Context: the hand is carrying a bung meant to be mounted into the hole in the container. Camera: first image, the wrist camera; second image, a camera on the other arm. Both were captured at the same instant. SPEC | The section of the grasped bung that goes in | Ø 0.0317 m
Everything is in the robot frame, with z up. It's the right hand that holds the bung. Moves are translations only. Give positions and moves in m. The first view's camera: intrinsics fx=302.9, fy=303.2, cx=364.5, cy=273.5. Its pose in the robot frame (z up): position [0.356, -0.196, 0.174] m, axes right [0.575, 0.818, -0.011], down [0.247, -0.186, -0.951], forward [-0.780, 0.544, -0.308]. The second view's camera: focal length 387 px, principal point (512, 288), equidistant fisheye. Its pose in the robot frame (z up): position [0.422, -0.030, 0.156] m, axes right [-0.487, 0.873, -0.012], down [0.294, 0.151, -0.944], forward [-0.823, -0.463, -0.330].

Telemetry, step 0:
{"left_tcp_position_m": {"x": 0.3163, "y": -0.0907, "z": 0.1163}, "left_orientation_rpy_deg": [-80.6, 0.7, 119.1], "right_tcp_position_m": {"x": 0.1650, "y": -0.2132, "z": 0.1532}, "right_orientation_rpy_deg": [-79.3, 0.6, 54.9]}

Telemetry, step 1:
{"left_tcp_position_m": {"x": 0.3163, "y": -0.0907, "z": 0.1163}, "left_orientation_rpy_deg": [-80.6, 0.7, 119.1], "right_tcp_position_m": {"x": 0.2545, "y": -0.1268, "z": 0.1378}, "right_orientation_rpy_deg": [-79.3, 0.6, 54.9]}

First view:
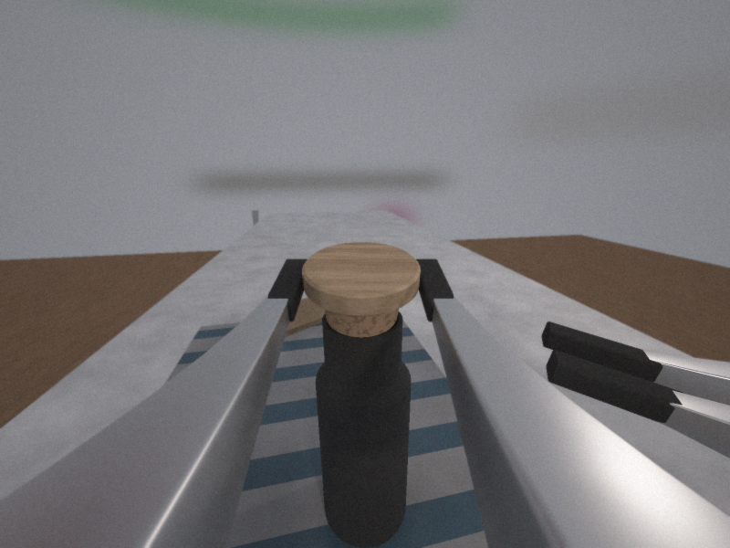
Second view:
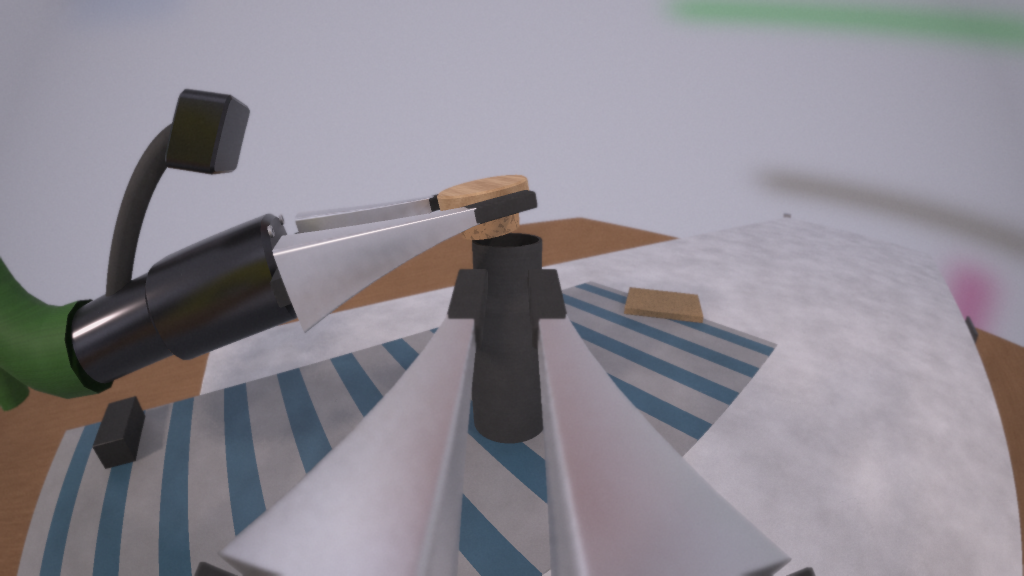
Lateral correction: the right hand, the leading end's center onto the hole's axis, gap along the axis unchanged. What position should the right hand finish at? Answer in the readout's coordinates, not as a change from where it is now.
{"x": 0.2474, "y": -0.1216, "z": 0.1378}

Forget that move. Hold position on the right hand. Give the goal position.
{"x": 0.2545, "y": -0.1268, "z": 0.1378}
